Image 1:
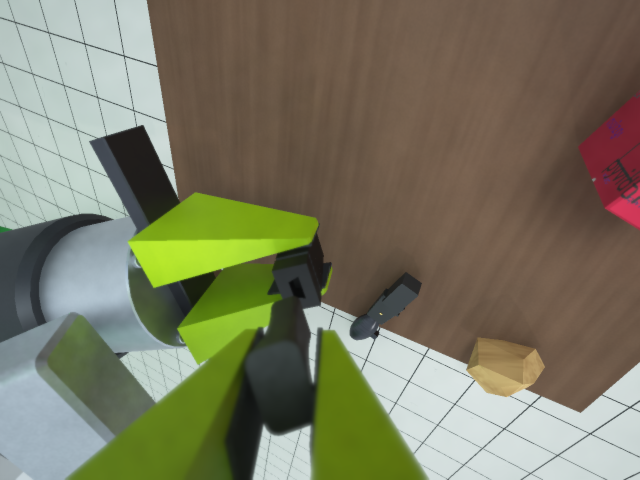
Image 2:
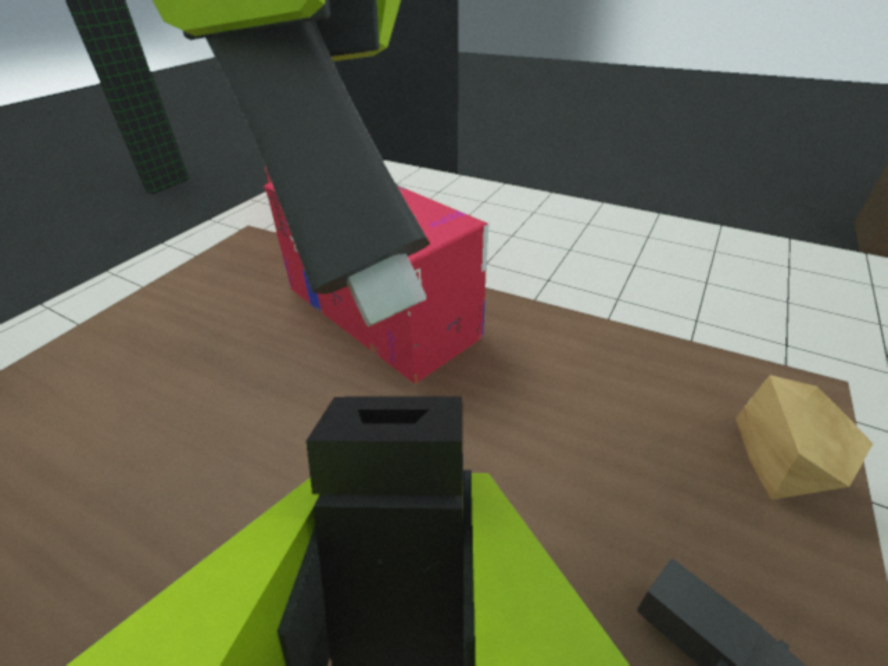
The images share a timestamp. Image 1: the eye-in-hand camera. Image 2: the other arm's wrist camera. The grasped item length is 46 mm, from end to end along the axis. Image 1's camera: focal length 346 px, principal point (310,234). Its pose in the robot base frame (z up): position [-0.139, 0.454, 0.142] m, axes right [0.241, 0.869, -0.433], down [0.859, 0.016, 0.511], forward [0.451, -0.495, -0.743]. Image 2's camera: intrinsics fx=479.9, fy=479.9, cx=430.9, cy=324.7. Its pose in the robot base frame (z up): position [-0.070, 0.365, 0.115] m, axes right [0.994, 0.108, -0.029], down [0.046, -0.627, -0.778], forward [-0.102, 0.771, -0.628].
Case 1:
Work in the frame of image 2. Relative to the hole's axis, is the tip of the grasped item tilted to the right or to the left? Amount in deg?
Right, 22°

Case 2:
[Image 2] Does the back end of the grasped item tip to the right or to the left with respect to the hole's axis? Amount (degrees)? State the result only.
Left, 22°

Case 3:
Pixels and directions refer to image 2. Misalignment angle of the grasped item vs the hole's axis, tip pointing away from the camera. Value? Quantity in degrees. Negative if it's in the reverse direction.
-17

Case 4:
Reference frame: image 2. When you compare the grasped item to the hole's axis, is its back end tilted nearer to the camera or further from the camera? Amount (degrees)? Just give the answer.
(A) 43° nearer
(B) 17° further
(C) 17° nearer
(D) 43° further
B

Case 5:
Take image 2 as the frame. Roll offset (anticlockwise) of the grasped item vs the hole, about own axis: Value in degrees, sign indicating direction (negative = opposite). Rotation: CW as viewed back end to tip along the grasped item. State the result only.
+3

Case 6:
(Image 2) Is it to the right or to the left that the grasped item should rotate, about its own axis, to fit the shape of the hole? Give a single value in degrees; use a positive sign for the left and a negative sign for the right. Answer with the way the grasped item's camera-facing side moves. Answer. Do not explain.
+3

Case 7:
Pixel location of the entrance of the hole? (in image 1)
(296,288)

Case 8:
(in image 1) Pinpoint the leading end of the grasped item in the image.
(291,317)

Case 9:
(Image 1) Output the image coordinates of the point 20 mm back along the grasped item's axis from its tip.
(288,337)

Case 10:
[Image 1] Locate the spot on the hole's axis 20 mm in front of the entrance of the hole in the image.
(288,334)

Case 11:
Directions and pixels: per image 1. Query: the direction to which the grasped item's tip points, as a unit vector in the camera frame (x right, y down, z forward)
[-0.03, 0.02, 1.00]

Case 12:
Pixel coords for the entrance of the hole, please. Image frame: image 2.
(390,416)

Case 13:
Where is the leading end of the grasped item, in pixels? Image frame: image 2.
(395,313)

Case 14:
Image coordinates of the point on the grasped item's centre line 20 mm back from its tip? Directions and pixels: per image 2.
(311,135)

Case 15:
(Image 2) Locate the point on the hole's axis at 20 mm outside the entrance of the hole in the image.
(379,231)

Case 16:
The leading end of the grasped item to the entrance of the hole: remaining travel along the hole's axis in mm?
11.8 mm

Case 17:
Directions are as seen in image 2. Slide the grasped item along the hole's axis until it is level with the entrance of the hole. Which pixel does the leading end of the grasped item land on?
(401,418)

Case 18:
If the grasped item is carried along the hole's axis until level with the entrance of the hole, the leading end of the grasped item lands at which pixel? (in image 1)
(296,292)
